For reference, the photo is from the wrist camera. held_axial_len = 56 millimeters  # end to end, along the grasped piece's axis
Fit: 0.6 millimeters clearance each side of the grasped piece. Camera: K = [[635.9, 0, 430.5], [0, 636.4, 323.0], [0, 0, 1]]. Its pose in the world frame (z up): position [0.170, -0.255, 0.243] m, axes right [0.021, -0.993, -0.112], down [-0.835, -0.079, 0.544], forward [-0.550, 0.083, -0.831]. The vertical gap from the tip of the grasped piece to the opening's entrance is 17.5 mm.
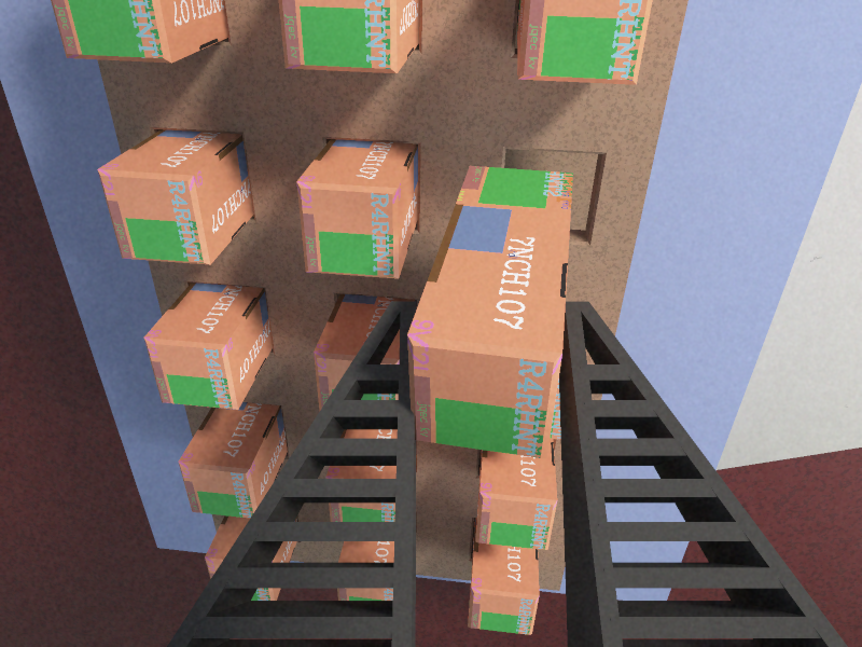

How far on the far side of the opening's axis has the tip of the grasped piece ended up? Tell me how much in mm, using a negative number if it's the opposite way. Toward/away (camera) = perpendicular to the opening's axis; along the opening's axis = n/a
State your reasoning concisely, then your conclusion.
Leading end at (517, 213), opening at (548, 198)
Gap along the axis ≈ 17.5 mm
Pushed straight in, it lands at (517, 182)
Its miss has a component of 18.2 px to the near side
Scale that way ≈ 4.16 px/mm
Offset = 18.2 / 4.16 = 4.4 mm
Final answer: -4.4

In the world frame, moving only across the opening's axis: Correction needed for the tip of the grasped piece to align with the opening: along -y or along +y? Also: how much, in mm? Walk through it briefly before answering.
Move right ≈ 6.8 mm, along [0.16, -0.99, 0.00]
Move to the far side ≈ 4.4 mm, along [-0.99, -0.16, 0.00]
y: 6.8 × -0.99 + 4.4 × -0.16 = -7.4 mm
Final answer: 7.4 mm -y

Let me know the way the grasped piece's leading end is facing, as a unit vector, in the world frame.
[0.08, -0.09, -0.99]

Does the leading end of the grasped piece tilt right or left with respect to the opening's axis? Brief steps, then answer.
Leading end at (517, 213)
50 mm back along its center line: (485, 375)
If it were straight, that would be at (517, 357)
The difference has a component of 34.3 px left
At about 7.09 px/mm, that's 34.3 / 7.09 = 4.8 mm
Its rear end leans asin(4.8 / 50) = 6° that way, so its leading end points right
Final answer: Right

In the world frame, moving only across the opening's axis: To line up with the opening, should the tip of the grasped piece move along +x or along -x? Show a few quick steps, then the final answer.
Move right ≈ 6.8 mm, along [0.16, -0.99, 0.00]
Move to the far side ≈ 4.4 mm, along [-0.99, -0.16, 0.00]
x: 6.8 × 0.16 + 4.4 × -0.99 = -3.3 mm
Final answer: -x

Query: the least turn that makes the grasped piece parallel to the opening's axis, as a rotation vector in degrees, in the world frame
[5, 5, 0]

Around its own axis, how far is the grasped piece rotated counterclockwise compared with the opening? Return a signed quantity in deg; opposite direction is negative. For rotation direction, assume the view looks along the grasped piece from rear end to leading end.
1

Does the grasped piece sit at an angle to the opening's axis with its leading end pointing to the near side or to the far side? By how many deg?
4° to the near side

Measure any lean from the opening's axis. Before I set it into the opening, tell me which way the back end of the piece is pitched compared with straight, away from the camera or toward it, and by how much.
Away from the camera by 4°

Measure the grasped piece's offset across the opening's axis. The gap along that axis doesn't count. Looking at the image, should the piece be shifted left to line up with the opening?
No

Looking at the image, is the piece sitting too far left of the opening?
Yes

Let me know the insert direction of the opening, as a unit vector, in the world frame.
[0.00, 0.00, -1.00]

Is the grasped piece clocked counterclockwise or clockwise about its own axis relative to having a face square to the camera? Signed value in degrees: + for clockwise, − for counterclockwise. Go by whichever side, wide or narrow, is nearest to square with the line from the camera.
-6

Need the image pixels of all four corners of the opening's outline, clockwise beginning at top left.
(505, 149), (603, 155), (588, 243), (498, 237)

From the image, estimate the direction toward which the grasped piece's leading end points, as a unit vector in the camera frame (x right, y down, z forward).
[0.20, -0.60, 0.77]
